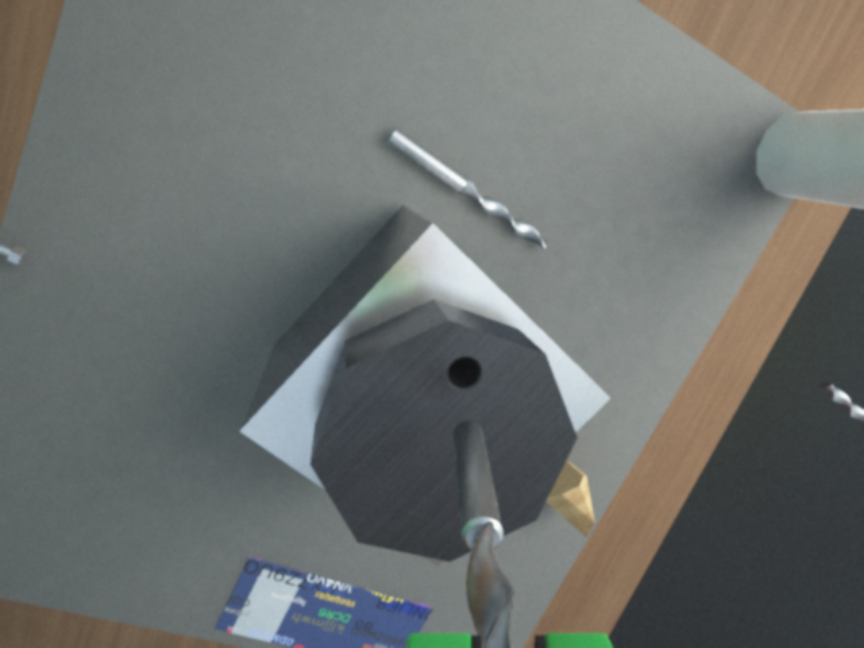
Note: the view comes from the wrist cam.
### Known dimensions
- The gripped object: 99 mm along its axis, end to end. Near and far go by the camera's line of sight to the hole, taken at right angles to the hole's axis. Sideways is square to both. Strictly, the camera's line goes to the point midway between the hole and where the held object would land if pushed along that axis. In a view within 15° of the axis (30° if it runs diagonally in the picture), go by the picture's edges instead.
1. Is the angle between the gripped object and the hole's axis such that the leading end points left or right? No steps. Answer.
right

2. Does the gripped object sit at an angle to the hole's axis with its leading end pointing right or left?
right

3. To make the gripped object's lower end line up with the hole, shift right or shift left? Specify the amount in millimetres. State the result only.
right, 7 mm

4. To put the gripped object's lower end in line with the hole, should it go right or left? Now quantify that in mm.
right, 7 mm

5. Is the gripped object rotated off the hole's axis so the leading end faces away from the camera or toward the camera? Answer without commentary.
away

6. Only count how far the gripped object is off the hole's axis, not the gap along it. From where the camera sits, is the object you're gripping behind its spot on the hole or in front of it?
Behind

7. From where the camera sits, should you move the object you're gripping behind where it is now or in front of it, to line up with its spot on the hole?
In front
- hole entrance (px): (464, 373)
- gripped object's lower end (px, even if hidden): (467, 432)
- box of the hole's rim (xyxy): [448, 358, 480, 388]
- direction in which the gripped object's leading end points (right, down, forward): [0.00, -0.27, 0.96]
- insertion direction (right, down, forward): [-0.16, -0.29, 0.94]
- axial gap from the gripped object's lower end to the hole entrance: 18 mm
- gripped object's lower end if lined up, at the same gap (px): (479, 398)
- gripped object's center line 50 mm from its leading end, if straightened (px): (527, 558)
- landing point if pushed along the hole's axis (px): (454, 404)
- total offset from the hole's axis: 11 mm
